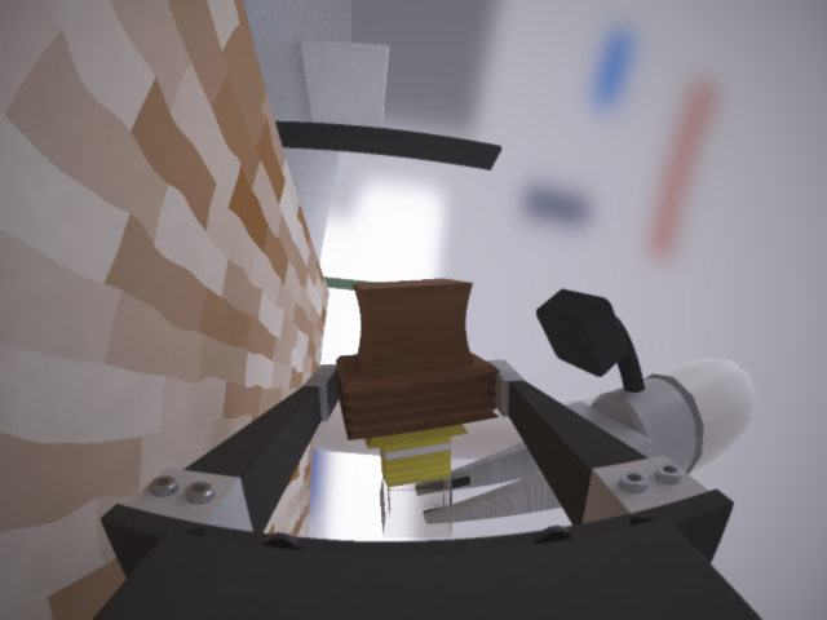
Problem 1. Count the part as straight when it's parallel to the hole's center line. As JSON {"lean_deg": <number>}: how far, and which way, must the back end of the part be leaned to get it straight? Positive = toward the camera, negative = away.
{"lean_deg": -2}
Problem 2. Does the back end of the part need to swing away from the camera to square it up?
Yes
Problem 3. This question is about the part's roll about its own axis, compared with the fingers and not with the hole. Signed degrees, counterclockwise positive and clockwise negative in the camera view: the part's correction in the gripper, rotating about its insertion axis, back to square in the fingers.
-14°
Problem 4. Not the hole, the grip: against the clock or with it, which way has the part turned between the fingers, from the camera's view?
against
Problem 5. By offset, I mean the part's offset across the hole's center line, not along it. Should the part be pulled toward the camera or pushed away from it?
pushed
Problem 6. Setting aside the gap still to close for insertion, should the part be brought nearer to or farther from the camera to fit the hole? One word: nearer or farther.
farther
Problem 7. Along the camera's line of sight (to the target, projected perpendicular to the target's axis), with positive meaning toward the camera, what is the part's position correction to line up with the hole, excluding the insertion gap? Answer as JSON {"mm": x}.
{"mm": -33}
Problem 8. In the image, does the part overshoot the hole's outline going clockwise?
No.
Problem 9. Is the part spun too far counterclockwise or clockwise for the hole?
Counterclockwise
